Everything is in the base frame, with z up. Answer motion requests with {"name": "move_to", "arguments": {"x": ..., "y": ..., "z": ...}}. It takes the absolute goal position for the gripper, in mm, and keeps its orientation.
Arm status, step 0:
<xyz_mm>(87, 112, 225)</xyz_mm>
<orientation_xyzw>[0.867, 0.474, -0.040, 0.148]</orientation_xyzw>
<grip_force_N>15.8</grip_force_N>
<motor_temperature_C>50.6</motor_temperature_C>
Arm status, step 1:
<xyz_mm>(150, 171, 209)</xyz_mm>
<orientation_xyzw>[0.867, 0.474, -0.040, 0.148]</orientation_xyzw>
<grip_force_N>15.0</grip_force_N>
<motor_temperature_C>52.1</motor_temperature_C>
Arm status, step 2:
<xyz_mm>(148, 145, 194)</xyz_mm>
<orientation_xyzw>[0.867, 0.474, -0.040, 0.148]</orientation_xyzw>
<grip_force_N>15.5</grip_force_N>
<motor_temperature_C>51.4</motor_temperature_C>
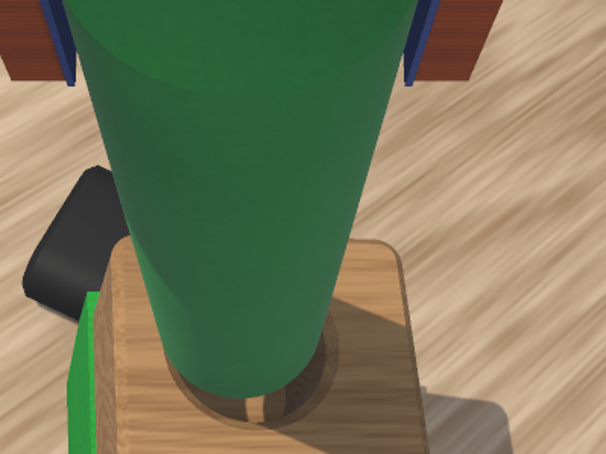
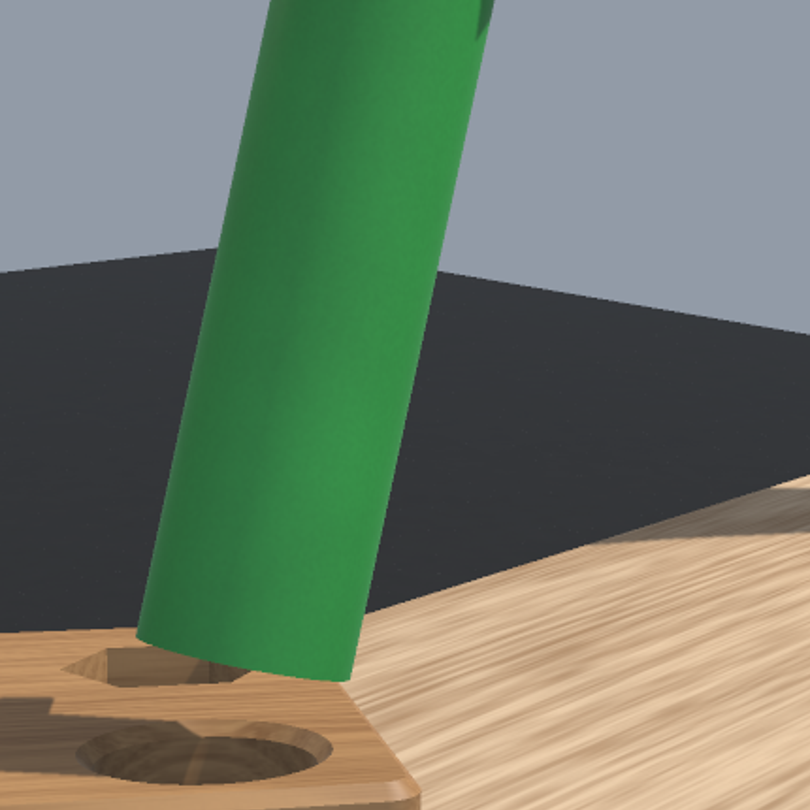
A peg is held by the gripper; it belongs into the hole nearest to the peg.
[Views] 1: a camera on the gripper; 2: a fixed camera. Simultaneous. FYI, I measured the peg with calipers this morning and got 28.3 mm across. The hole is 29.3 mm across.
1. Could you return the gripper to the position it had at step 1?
{"name": "move_to", "arguments": {"x": 150, "y": 171, "z": 209}}
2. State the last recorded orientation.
[0.867, 0.474, -0.040, 0.148]
